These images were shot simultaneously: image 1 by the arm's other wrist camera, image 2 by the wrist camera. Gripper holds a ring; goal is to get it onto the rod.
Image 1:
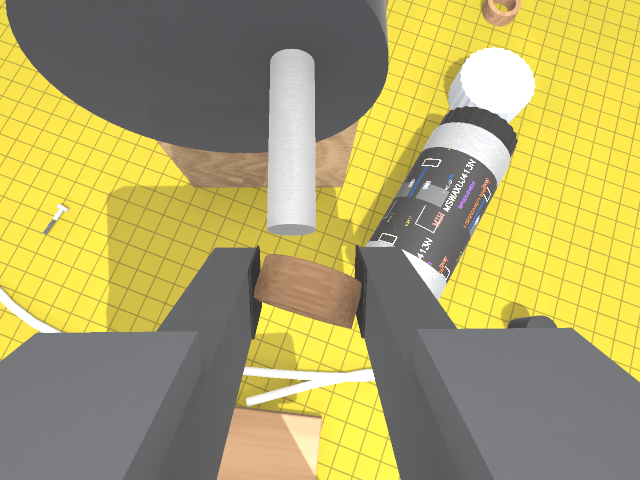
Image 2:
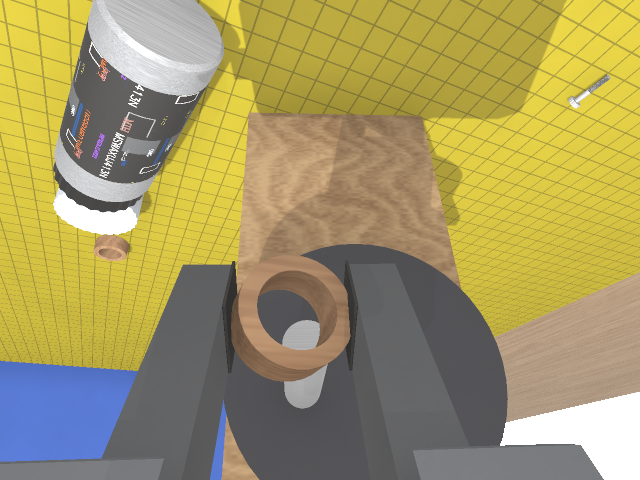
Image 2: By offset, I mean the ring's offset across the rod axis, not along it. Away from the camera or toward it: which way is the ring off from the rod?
away
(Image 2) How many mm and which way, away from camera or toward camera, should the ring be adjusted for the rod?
1 mm toward the camera.
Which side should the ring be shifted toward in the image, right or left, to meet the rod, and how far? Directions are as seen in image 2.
Right, 6 mm
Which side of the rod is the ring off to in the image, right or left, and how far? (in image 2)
Left, 6 mm
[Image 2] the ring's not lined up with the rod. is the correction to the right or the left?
to the right
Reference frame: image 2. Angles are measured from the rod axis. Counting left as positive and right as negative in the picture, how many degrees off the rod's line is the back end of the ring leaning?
-17°
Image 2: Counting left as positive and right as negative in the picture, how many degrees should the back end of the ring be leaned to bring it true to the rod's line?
17°
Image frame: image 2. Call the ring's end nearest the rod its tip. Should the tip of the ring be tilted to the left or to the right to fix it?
The tip should be tilted to the right.
